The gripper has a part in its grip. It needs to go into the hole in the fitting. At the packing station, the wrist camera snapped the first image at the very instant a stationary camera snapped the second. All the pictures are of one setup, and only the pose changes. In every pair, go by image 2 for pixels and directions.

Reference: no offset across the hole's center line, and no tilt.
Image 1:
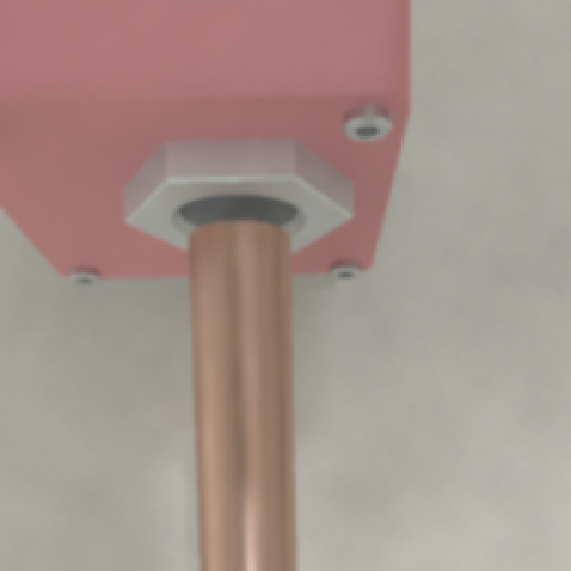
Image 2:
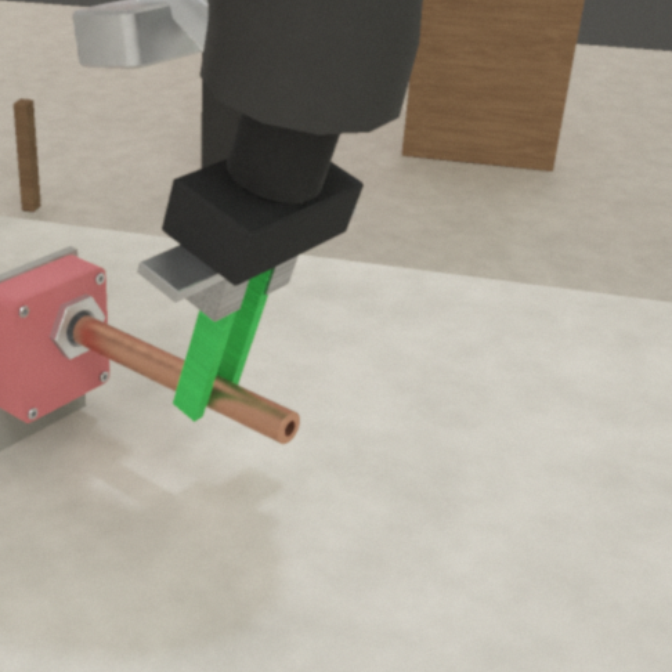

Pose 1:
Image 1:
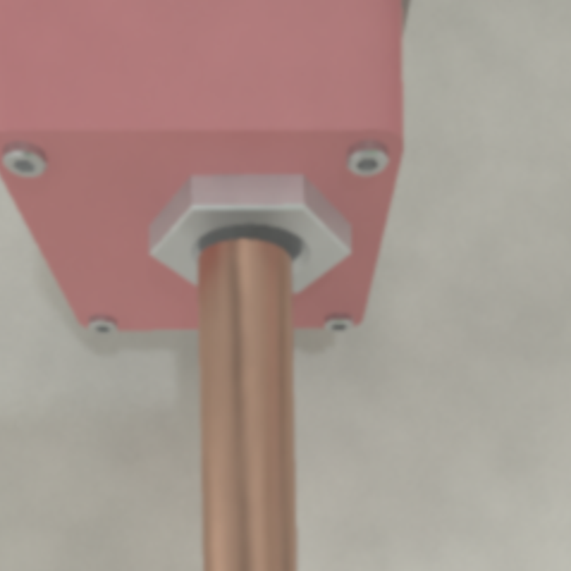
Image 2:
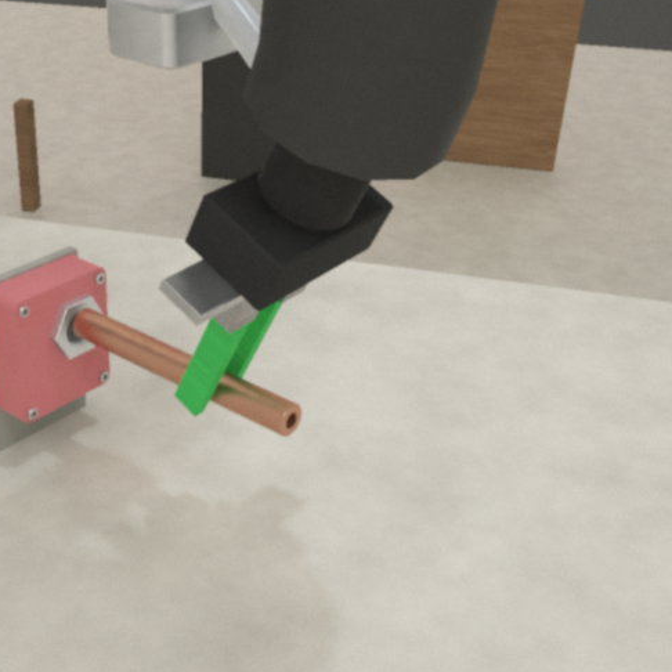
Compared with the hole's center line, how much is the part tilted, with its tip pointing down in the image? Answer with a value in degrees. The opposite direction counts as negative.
0
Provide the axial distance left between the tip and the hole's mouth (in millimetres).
4.0 mm

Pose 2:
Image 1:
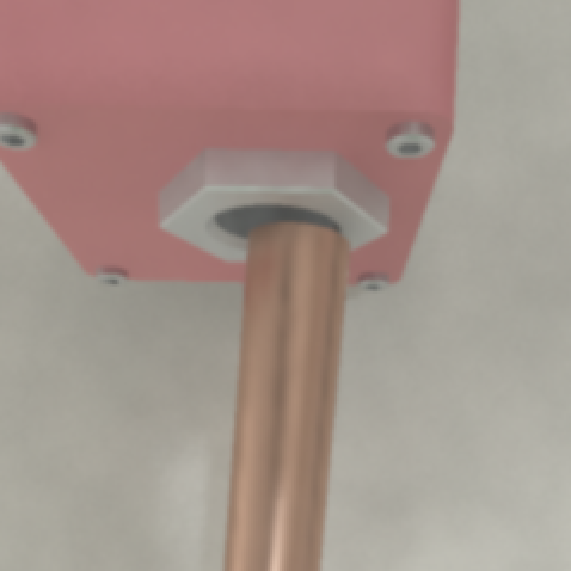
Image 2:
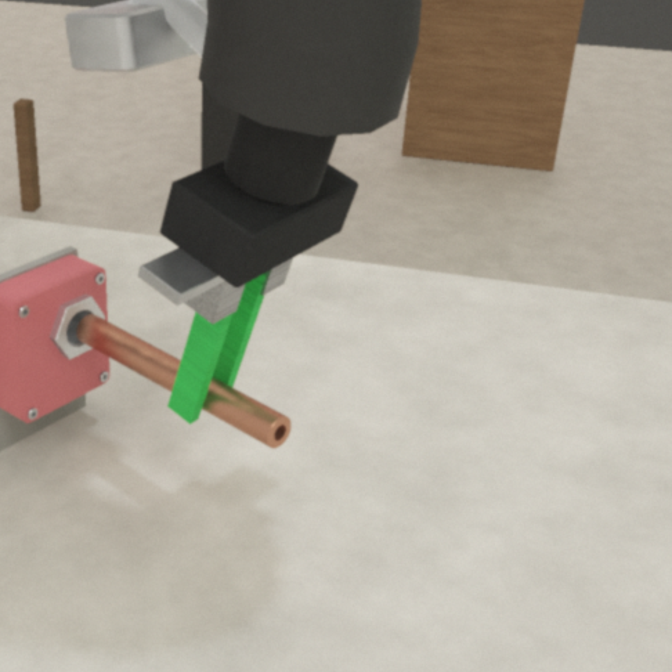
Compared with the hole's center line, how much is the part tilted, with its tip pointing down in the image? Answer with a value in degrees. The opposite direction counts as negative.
-2
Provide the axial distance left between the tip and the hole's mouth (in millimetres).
1.2 mm
